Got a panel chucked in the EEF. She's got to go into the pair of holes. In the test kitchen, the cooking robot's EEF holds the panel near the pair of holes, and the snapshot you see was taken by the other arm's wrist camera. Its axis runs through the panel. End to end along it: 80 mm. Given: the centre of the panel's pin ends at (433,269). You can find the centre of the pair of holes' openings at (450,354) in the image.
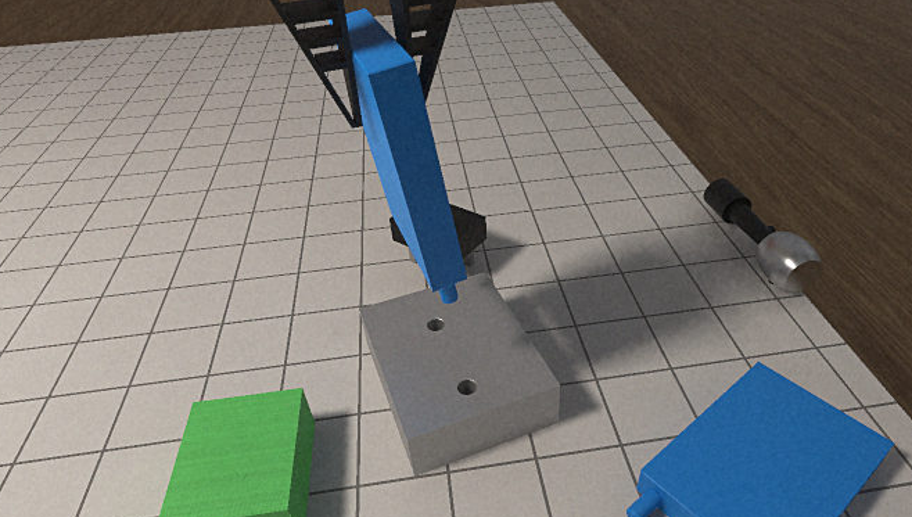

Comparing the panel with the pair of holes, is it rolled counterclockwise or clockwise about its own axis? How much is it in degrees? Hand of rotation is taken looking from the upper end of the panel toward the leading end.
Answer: 0 deg
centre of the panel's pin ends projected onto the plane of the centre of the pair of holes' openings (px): (441,331)
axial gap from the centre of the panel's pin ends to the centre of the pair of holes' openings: 30 mm
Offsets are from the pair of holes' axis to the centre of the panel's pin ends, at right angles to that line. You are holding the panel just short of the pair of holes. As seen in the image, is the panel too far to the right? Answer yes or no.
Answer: No
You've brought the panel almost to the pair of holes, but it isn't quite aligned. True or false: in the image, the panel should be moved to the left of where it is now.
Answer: False
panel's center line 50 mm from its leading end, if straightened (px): (417,135)
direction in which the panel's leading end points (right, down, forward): [0.15, 0.73, 0.66]
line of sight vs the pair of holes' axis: 44 deg
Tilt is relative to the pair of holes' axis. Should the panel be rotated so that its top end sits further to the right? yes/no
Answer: yes
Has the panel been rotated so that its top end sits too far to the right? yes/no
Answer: no
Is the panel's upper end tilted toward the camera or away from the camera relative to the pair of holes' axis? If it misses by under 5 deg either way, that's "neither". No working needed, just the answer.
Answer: neither
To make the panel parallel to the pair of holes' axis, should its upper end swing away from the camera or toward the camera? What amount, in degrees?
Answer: away, 1 deg
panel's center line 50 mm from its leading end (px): (396,141)
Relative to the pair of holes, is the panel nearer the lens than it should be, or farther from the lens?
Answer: Farther
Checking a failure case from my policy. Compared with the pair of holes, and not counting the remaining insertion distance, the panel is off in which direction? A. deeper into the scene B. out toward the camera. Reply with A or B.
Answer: A
